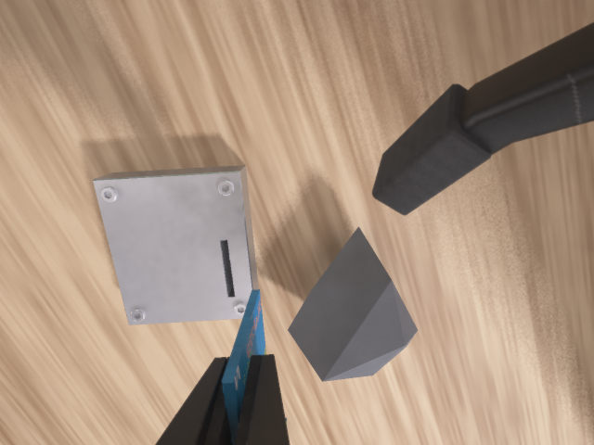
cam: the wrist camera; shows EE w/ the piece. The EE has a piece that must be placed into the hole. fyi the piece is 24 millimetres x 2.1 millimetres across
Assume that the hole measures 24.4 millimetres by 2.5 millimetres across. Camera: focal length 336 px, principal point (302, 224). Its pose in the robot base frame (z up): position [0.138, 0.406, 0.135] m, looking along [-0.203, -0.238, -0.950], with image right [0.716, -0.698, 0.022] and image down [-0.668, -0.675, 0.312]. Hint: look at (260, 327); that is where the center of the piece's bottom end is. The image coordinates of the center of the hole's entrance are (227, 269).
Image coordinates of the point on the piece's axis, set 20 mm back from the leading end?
(247, 383)
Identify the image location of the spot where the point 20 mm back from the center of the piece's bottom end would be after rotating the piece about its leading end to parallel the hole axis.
(251, 383)
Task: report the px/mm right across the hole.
2.6
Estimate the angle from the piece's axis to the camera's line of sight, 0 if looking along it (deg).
37
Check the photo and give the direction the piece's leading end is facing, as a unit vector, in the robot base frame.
[0.04, -0.03, -1.00]
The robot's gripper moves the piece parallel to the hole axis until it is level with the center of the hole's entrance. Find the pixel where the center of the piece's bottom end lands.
(270, 264)
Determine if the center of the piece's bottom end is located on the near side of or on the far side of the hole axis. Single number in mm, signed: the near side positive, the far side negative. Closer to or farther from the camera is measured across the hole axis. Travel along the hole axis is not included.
7.0
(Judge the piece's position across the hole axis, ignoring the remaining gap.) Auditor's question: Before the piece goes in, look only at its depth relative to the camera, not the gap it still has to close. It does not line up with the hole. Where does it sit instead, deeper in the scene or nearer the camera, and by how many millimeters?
Nearer the camera, 7.0 mm
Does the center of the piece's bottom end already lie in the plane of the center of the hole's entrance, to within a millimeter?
No
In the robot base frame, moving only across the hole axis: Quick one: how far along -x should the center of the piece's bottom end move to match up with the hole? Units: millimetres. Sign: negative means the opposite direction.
13.3
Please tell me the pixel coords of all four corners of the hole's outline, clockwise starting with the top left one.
(220, 240), (227, 240), (234, 297), (228, 297)
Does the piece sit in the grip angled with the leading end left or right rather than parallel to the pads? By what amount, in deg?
3 deg right
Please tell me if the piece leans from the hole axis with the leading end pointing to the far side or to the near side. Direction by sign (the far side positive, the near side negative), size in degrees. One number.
-1
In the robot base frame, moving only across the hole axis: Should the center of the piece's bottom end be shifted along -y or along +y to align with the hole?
+y
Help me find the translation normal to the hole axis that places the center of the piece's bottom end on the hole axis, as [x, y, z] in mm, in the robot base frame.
[-13.3, 10.2, 0.0]
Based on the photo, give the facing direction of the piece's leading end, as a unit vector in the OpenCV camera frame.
[0.02, -0.32, 0.95]
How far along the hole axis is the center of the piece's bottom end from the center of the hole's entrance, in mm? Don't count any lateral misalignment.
40.7 mm
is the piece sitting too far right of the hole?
yes
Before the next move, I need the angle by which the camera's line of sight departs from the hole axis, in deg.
28
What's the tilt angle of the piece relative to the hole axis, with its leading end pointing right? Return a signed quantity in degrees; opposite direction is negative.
2
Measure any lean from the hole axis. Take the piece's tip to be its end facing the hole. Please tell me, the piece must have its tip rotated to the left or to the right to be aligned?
To the left.
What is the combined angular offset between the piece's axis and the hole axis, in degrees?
3
